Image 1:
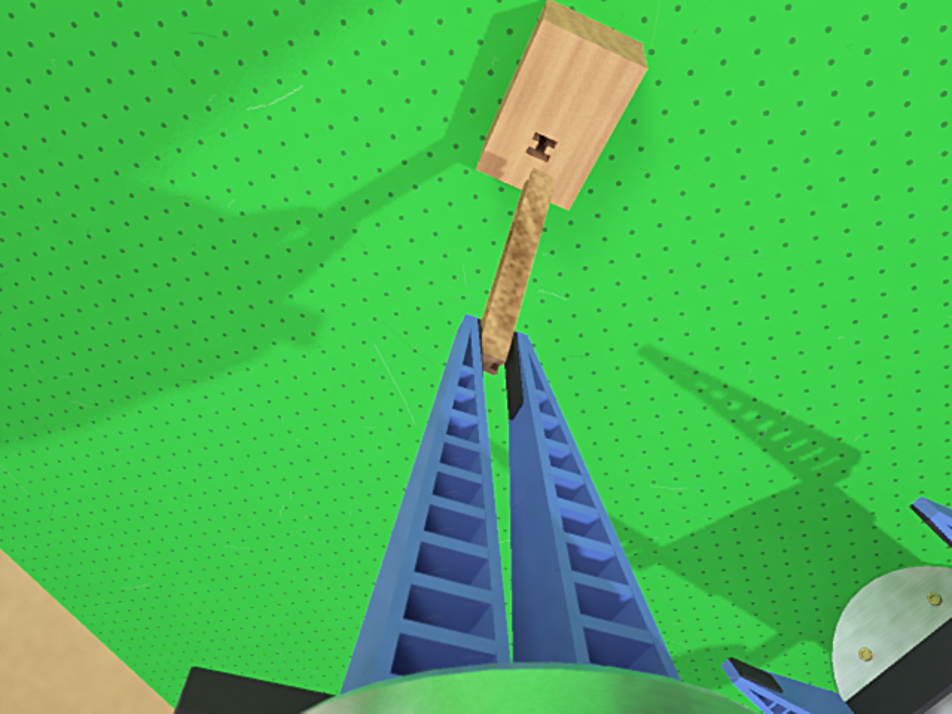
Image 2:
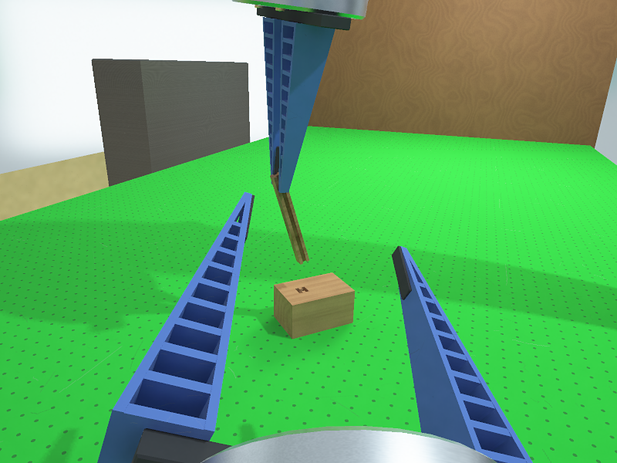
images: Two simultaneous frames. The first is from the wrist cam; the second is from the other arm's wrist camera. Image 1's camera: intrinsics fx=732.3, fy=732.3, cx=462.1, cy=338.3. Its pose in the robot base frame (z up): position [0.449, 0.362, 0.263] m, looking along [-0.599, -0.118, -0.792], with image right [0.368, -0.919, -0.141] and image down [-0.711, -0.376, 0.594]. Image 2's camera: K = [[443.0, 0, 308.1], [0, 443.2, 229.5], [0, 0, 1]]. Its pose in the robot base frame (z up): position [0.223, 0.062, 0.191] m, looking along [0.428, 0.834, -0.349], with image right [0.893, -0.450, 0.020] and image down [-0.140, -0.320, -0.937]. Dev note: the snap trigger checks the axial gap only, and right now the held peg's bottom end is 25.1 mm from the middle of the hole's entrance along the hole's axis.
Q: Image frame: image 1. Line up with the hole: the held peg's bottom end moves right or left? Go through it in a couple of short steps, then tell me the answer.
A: Leading end at (539, 181), hole at (541, 147)
Gap along the axis ≈ 25.1 mm
Pushed straight in, it lands at (544, 149)
Its miss has a component of 3.0 px right
Scale that way ≈ 3.02 px/mm
Offset = 3.0 / 3.02 = 1.0 mm
Final answer: Left
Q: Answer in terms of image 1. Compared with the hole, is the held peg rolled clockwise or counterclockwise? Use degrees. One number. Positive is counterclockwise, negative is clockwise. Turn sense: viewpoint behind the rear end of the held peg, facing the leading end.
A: -1
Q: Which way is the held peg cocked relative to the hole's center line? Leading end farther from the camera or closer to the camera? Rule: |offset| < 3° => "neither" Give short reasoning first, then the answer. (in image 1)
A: Leading end at (539, 181)
50 mm back along its center line: (503, 303)
If it were straight, that would be at (528, 265)
The difference has a component of 44.9 px farther from the camera
At about 3.27 px/mm, that's 44.9 / 3.27 = 13.7 mm
Its rear end leans asin(13.7 / 50) = 16° that way, so its leading end points closer to the camera
Final answer: Closer
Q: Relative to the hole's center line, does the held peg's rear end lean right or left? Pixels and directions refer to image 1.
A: Left
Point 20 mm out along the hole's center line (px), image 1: (537, 172)
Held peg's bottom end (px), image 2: (302, 260)
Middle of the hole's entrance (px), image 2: (301, 289)
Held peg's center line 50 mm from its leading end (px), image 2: (284, 201)
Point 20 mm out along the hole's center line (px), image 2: (302, 266)
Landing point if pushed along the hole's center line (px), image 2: (302, 290)
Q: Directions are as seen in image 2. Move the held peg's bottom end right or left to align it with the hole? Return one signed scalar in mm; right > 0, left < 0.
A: -0.4
